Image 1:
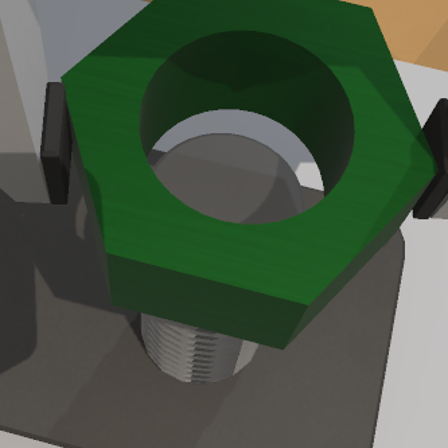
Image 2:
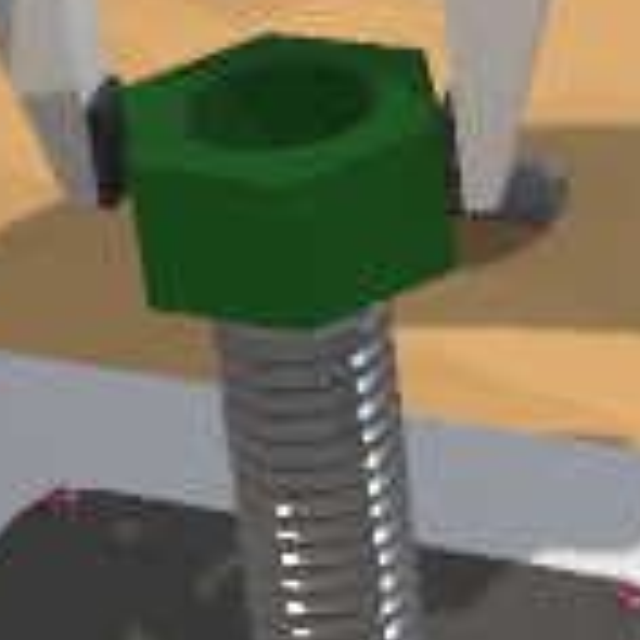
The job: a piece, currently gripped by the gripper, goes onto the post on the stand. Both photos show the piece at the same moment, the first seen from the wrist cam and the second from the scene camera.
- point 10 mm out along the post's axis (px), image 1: [229, 174]
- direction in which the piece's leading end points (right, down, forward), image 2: [0.12, 0.85, 0.51]
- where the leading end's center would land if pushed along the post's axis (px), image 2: [301, 291]
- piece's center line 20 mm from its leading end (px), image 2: [279, 108]
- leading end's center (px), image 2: [296, 249]
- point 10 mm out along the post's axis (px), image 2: [290, 219]
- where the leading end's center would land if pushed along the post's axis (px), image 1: [228, 209]

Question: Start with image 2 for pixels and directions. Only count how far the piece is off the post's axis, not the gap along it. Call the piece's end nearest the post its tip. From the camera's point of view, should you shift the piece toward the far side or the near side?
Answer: The far side

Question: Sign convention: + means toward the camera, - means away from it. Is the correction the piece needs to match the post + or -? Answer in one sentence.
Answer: The correction is -.

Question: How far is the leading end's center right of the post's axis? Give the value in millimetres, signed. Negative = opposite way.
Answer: 0.3
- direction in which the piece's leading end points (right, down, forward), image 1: [-0.03, 0.40, 0.92]
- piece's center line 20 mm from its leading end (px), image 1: [246, 124]
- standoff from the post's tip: 6.1 mm
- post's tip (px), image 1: [223, 204]
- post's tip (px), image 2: [298, 289]
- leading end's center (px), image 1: [231, 191]

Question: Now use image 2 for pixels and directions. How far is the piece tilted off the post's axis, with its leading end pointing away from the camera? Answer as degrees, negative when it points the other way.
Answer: 1
